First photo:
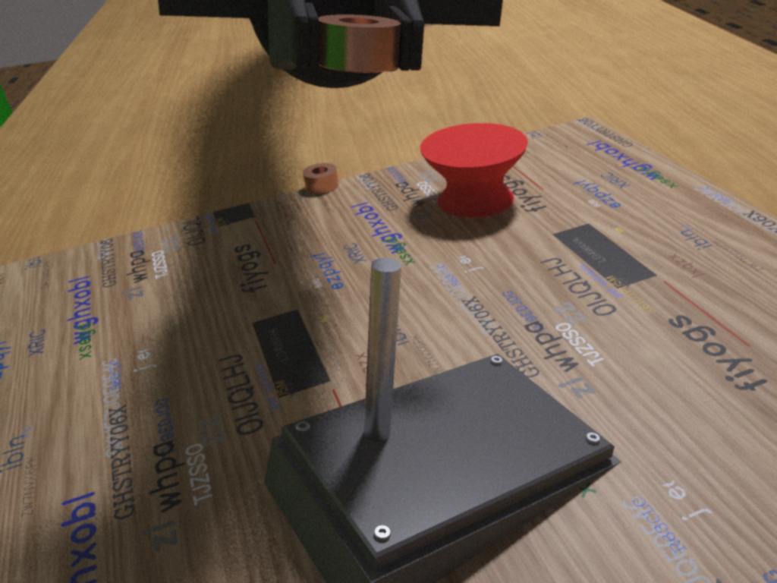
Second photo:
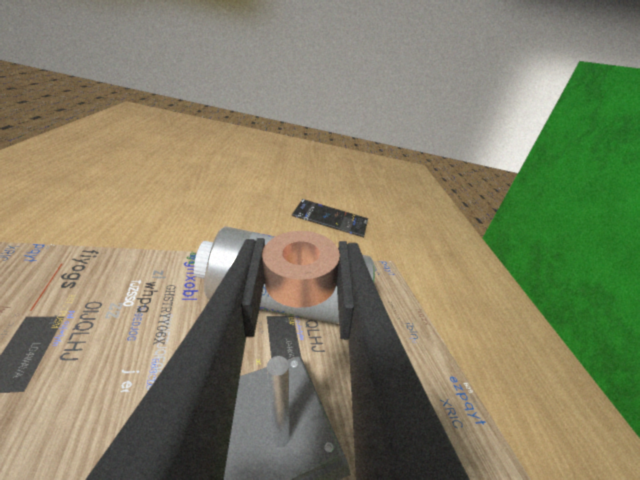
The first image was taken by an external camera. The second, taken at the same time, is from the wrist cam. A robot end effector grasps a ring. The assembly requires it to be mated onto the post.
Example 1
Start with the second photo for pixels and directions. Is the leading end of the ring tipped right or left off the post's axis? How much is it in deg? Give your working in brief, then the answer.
Leading end at (300, 281)
10 mm back along its center line: (301, 255)
If it were straight, that would be at (301, 255)
The difference has a component of 0.1 px left
At about 3.51 px/mm, that's 0.1 / 3.51 = 0.0 mm
Its back end leans asin(0.0 / 10) = 0° that way
=> 0°
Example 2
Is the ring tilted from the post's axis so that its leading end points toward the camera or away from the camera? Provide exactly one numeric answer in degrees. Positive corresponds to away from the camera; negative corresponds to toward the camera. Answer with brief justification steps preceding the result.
If it were straight, the ring would be seen about 47° from end-on
It's seen about 46° from end-on
Its back end leans 47 - 46 = 1° toward the camera, so its leading end points away from the camera
=> +1
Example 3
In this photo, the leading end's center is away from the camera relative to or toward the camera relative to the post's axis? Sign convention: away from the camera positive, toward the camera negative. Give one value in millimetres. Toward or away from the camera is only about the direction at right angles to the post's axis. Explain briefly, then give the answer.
The second photo: leading end at (300, 281), post at (277, 365)
The first photo: leading end at (357, 64), post at (386, 264)
Let g be the gap along the axis, d the offset away from the second photo's camera, and s the offset to the right in the second photo
s ≈ 8.5 mm
In the second photo it looks 23.4 mm out along the axis: 0.56 g + 0.83 d - 0.04 s = 23.4
In the first photo it looks 53.2 mm out along the axis: 0.89 g - 0.44 d - 0.12 s = 53.2
Solving: g = 56.3 mm, d = -9.4 mm
=> -9.4
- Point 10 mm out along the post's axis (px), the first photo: (388, 234)
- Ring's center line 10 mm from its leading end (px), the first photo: (358, 24)
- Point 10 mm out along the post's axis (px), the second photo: (277, 350)
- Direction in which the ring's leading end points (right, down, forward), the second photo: [-0.04, 0.80, 0.60]
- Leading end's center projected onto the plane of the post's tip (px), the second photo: (299, 384)
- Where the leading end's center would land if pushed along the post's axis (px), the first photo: (352, 252)
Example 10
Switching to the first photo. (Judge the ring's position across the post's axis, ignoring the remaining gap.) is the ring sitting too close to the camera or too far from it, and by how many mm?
too far from the camera, 7.1 mm
